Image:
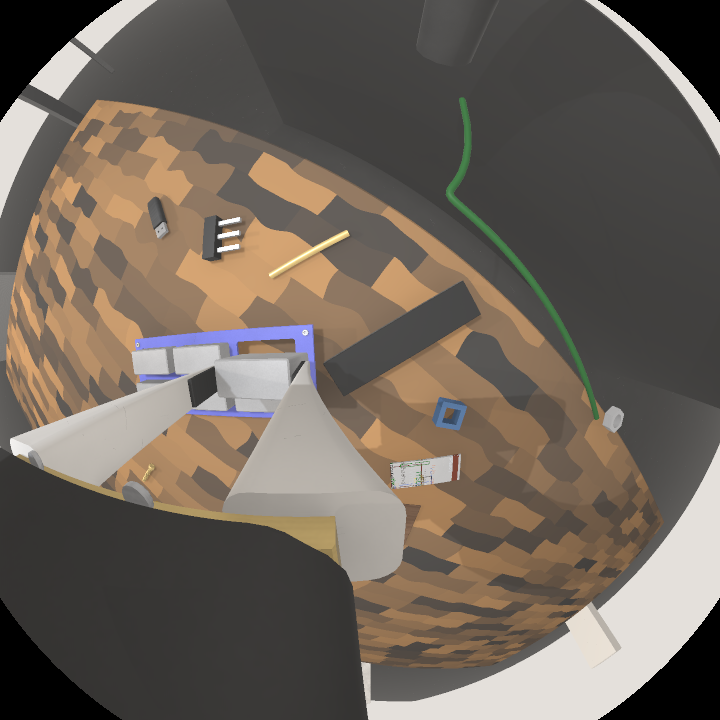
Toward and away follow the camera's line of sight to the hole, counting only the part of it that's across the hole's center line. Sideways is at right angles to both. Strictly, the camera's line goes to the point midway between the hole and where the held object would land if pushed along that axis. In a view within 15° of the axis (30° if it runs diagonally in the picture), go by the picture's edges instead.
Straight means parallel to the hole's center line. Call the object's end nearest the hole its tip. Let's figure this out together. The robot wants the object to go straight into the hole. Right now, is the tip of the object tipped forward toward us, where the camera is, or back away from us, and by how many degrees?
Forward toward us, 5.6 degrees.
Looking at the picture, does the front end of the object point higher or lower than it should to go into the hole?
lower
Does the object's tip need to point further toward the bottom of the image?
No
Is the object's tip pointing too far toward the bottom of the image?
Yes
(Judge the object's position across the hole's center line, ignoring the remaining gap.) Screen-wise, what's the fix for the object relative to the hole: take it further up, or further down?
Take it further up on the screen.
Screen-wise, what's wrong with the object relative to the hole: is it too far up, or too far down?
It's too far down on the screen.
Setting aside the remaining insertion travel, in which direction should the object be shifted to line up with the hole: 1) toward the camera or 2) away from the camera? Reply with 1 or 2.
2
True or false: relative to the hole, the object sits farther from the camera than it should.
False
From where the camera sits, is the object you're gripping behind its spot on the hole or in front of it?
In front
